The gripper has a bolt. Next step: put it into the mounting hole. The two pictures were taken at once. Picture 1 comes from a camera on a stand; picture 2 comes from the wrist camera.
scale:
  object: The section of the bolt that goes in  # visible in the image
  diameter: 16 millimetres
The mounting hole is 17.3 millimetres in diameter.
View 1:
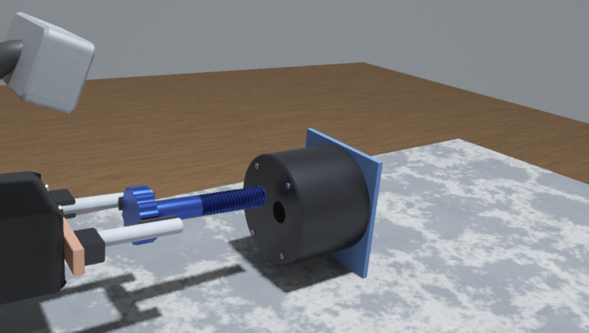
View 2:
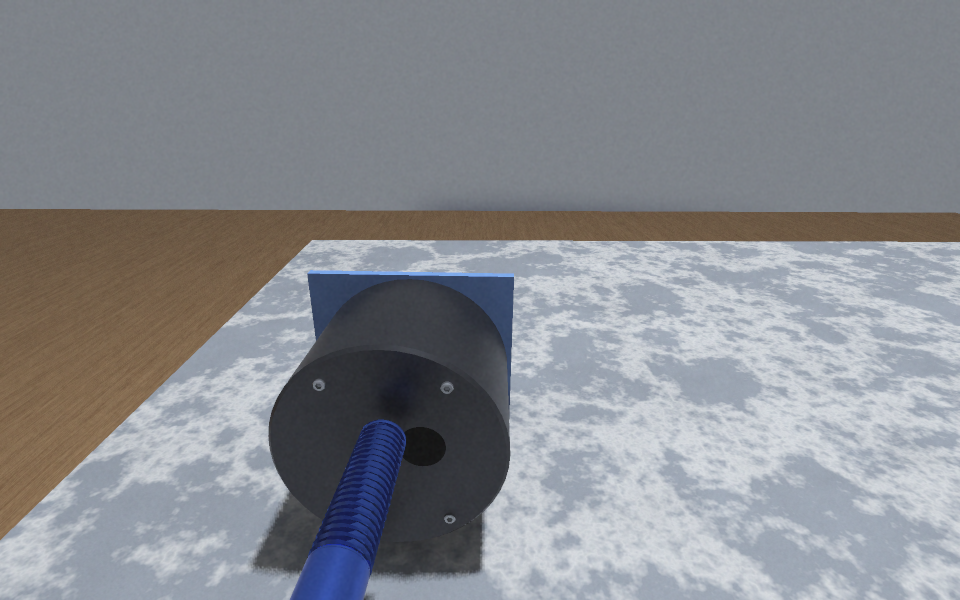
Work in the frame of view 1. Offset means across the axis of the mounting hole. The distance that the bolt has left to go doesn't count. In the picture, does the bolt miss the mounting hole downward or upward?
It misses upward in the picture.
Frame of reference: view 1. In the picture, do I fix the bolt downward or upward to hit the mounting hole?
Fix it downward in the picture.
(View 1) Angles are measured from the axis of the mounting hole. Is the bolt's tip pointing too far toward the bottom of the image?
Yes
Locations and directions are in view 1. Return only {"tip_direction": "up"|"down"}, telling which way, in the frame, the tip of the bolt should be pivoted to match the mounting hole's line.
{"tip_direction": "up"}
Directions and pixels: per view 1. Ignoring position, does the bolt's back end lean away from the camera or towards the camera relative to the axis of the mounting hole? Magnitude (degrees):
0.9° towards
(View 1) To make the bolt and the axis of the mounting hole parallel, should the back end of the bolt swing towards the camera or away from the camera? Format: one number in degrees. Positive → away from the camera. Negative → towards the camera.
0.9
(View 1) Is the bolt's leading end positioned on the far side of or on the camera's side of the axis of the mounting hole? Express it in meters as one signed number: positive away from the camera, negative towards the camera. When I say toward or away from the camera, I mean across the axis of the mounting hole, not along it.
0.0047
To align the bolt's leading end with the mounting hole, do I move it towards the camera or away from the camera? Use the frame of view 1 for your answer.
towards
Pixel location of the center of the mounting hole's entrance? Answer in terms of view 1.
(279, 212)
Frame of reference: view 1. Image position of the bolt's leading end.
(261, 196)
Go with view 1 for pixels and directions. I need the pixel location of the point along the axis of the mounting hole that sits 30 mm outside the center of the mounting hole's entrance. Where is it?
(244, 219)
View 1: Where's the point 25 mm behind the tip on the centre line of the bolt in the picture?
(232, 200)
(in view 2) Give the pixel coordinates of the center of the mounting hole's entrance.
(421, 446)
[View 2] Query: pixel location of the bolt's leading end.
(383, 438)
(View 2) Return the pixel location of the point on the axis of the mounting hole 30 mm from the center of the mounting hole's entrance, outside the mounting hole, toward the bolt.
(408, 511)
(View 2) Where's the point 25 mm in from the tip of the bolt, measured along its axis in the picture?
(365, 490)
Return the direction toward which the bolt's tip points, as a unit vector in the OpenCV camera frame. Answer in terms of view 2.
[0.03, -0.35, 0.94]
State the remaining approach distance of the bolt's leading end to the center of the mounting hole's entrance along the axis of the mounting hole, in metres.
0.0093 m
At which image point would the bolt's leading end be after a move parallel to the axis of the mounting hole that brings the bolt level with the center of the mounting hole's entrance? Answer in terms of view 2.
(388, 421)
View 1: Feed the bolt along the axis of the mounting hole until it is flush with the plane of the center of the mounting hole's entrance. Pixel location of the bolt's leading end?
(271, 193)
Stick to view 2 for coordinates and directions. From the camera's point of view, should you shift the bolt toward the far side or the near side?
The far side
